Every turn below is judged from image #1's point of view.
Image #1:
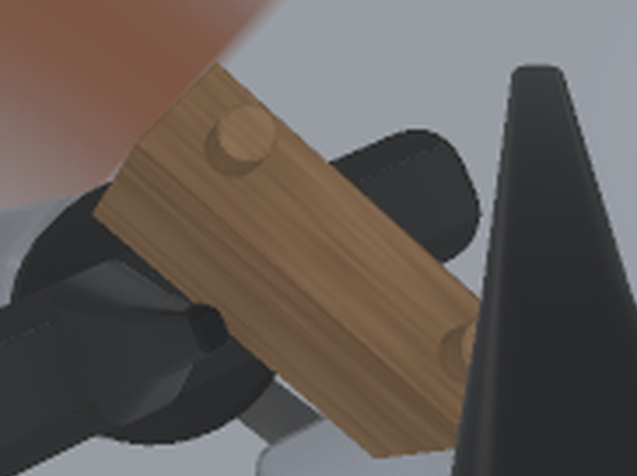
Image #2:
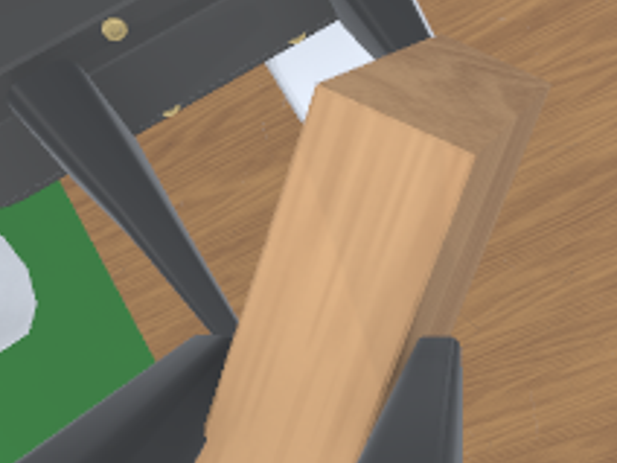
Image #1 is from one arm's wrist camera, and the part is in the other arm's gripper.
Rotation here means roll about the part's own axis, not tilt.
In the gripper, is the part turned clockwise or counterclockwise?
Counterclockwise
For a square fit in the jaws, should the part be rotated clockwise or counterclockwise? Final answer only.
Clockwise
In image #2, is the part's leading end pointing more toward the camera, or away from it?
Away
